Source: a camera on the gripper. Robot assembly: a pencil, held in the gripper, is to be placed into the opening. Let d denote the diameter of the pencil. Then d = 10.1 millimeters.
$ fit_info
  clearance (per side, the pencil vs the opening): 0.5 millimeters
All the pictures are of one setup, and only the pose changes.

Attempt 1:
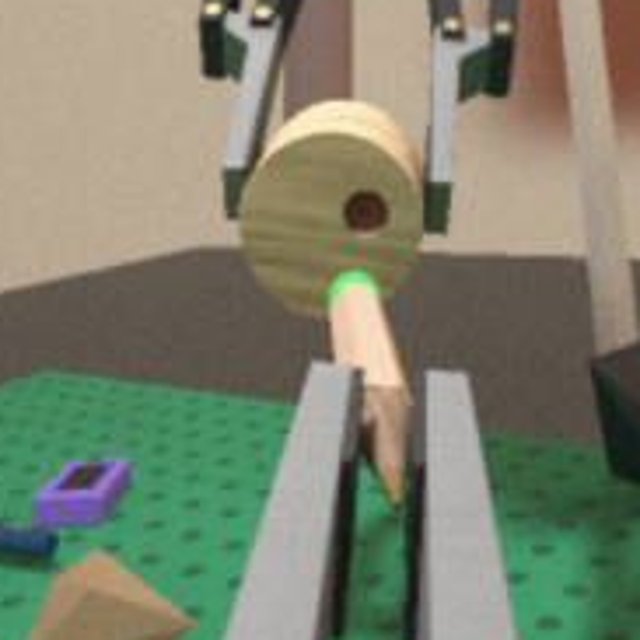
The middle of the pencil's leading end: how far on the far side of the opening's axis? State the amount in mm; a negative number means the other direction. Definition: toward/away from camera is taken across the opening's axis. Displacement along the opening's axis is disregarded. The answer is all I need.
5.9
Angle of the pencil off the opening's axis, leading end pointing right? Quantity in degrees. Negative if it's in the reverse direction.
-5.2

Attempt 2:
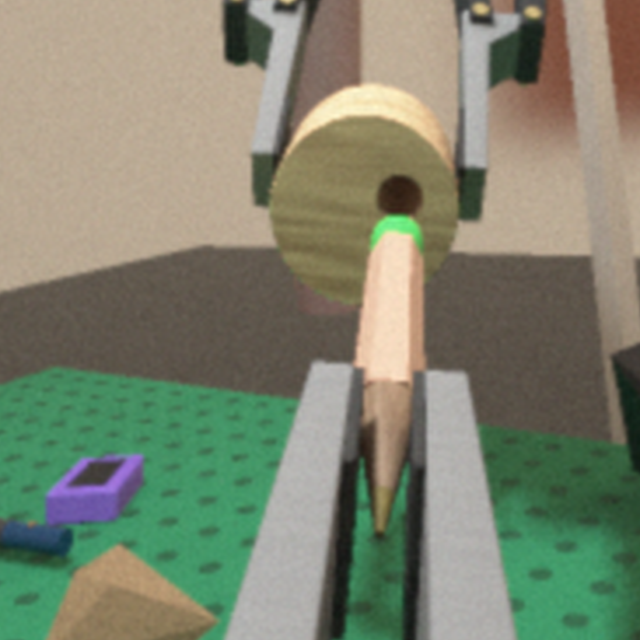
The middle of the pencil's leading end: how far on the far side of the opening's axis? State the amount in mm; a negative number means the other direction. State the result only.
0.0
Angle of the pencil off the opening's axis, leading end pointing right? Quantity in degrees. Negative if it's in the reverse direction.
0.0

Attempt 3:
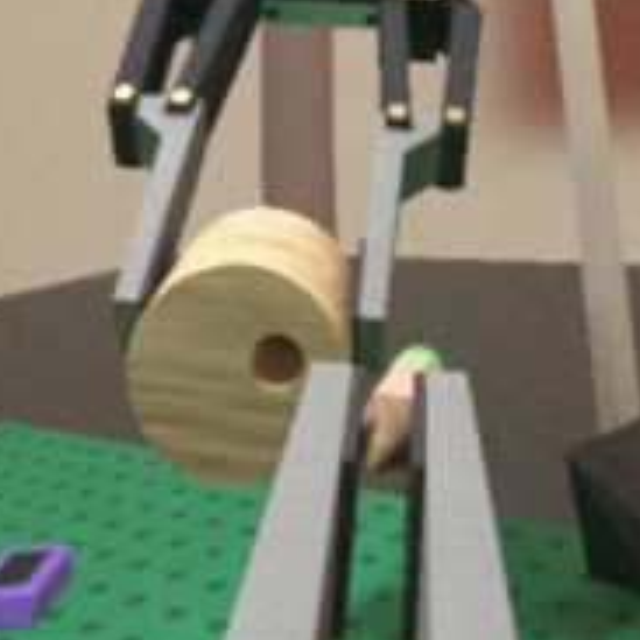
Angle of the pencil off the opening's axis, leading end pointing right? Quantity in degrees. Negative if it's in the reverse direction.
6.3

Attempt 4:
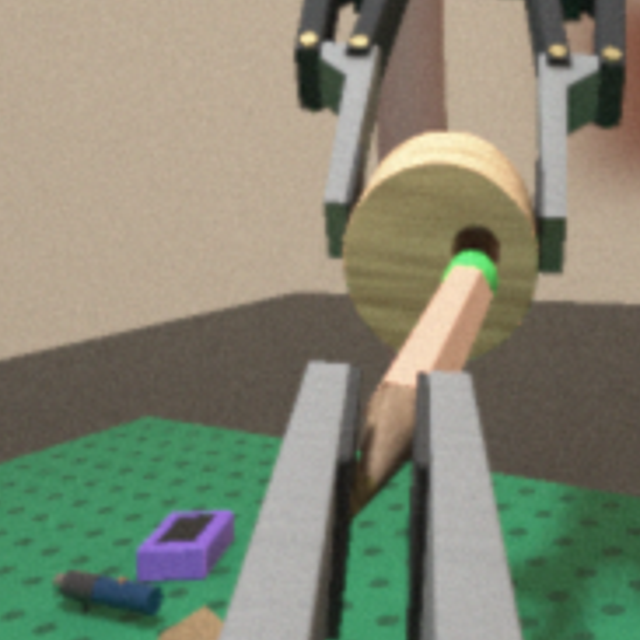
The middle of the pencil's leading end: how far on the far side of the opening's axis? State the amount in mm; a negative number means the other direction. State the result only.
-1.6
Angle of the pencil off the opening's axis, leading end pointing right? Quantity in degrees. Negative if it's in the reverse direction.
7.0

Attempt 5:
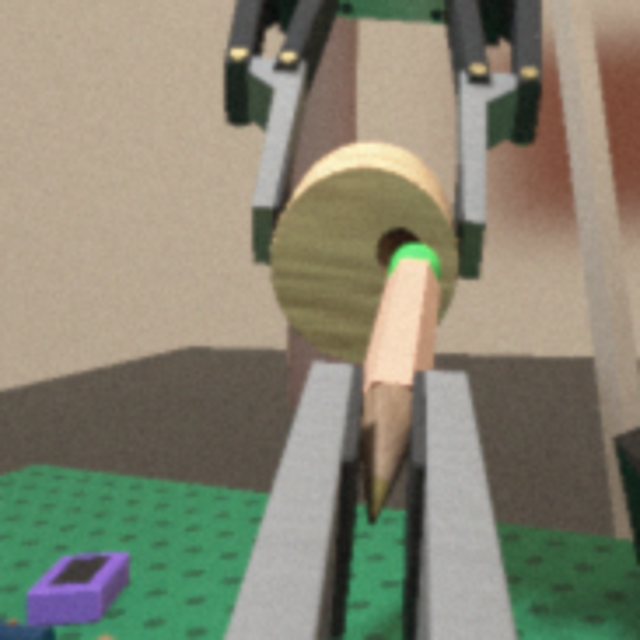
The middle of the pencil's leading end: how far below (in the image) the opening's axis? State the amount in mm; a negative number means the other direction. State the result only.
-4.5
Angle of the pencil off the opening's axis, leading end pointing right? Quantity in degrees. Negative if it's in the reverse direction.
3.3

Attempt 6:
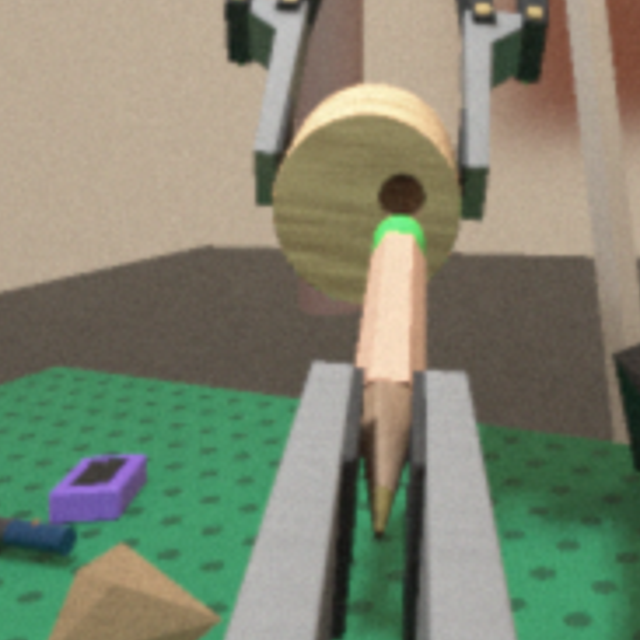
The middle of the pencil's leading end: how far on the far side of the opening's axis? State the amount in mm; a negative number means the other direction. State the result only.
0.2
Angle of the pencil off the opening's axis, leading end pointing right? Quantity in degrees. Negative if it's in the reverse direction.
0.2

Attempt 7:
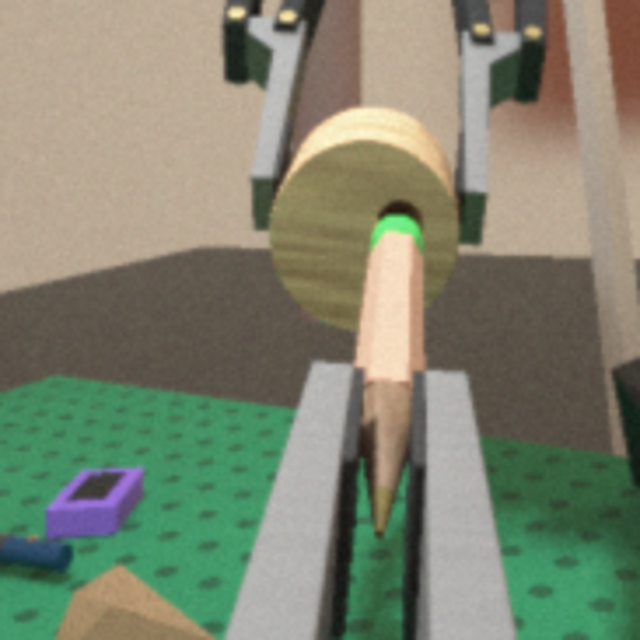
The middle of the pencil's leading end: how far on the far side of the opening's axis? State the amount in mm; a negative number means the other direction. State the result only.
-5.7
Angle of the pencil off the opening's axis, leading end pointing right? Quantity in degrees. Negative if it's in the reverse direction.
0.0

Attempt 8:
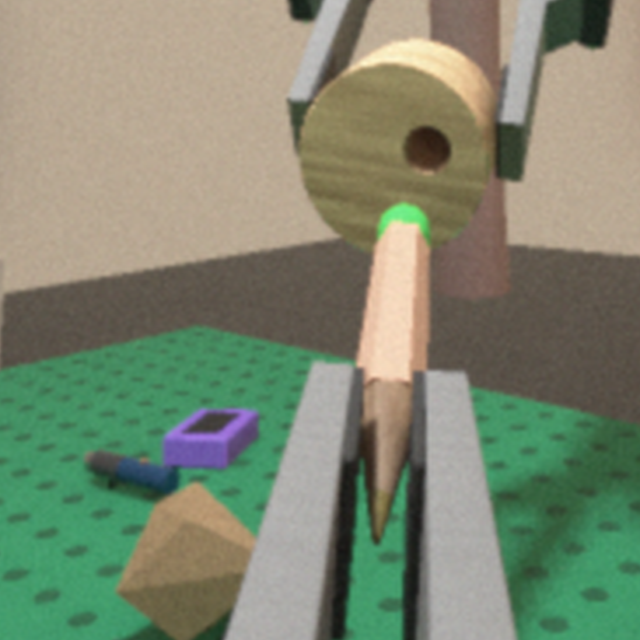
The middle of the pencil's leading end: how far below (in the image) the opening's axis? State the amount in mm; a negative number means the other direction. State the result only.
10.0
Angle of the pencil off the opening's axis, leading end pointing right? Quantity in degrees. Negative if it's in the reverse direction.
-9.3
